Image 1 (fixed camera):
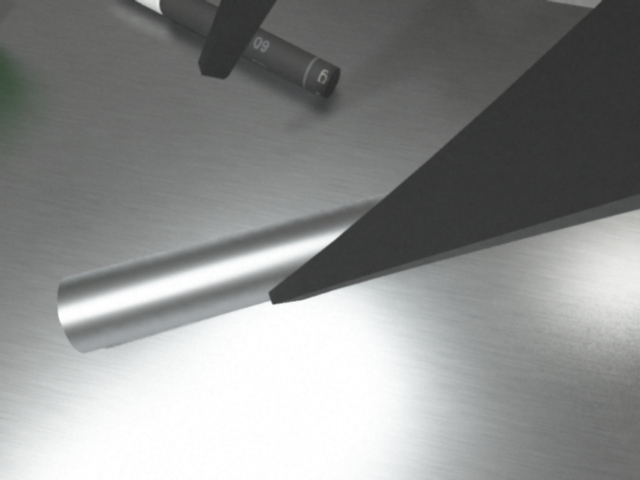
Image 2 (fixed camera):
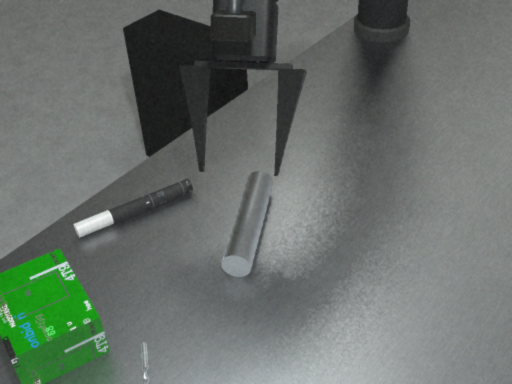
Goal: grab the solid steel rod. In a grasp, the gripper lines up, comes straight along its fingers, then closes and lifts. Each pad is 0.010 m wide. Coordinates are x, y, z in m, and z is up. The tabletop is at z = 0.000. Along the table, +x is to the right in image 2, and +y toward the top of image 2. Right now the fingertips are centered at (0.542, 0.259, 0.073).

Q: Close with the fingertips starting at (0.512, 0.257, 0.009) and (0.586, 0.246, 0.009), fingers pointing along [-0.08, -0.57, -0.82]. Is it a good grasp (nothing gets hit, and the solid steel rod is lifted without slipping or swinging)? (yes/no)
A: yes
